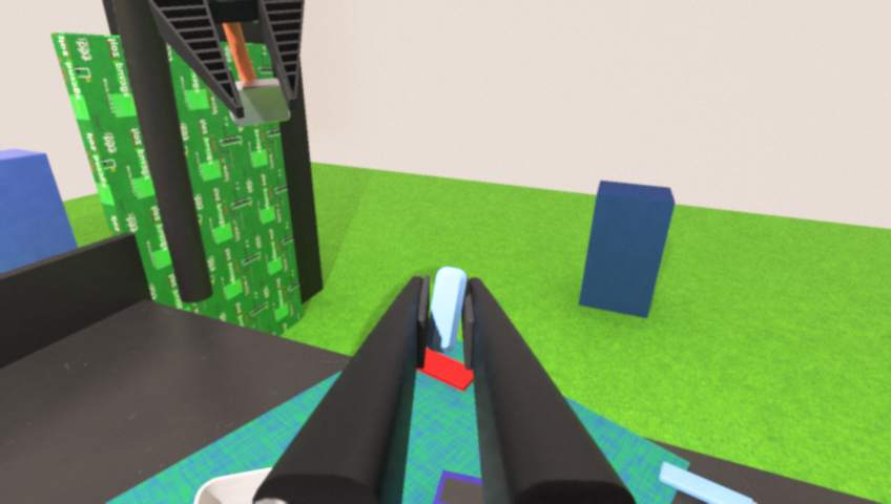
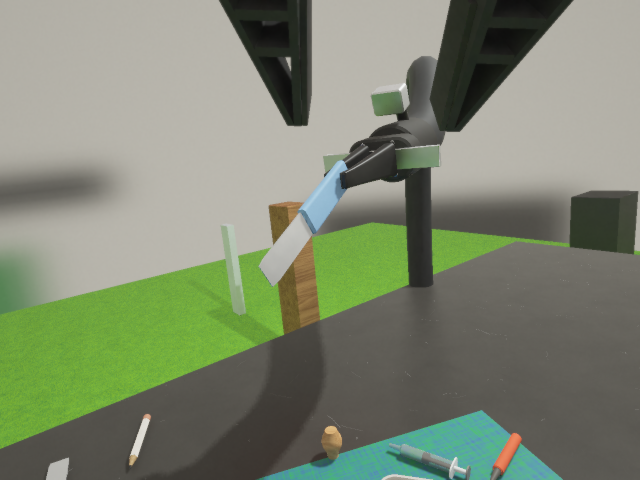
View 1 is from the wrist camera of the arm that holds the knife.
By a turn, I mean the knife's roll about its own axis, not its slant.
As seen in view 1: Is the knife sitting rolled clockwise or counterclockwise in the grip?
clockwise
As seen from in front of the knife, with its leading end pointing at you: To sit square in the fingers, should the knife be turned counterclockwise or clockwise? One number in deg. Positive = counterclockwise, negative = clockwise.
-8
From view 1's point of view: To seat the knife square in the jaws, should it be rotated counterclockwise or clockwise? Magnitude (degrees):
counterclockwise, 8 degrees
